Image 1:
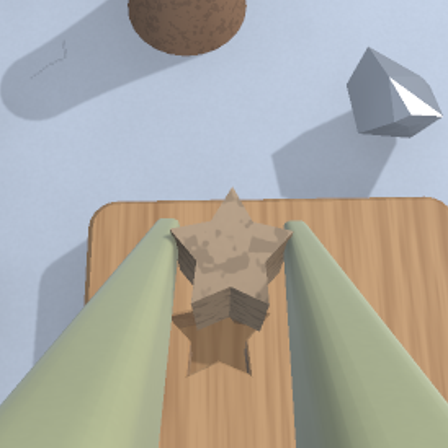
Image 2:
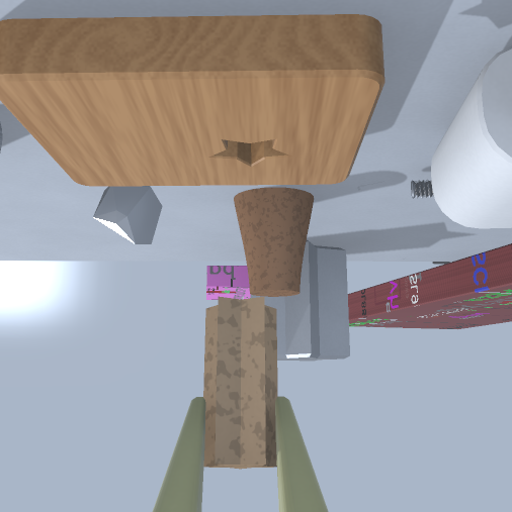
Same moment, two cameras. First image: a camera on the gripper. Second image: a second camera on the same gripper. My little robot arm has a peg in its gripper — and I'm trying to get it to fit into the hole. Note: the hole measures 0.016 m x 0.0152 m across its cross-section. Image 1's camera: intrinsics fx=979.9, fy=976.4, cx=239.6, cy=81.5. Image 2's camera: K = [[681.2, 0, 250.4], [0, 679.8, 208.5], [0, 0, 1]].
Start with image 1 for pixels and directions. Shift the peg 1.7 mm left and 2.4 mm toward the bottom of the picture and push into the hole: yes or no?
No. That move goes the wrong way. Swing the peg's rear end 9 degrees toward the top of the picture, pivoting on its tip. Turn it 2 degrees counterclockwise, as seen from its rear end. Shift the peg 1.7 mm left and 2.4 mm toward the top of the picture. Then slide it straight in.
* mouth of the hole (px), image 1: (217, 331)
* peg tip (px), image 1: (229, 287)
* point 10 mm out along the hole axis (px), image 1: (217, 313)
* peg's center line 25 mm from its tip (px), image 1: (231, 254)
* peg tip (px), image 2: (241, 305)
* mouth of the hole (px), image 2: (250, 152)
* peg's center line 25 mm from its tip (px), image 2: (240, 448)
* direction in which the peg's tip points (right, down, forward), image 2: [0.00, -0.91, 0.41]
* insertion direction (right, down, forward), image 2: [0.00, -0.97, 0.26]
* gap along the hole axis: 30.7 mm
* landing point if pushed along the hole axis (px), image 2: (241, 148)
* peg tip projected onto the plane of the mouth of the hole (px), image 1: (228, 346)
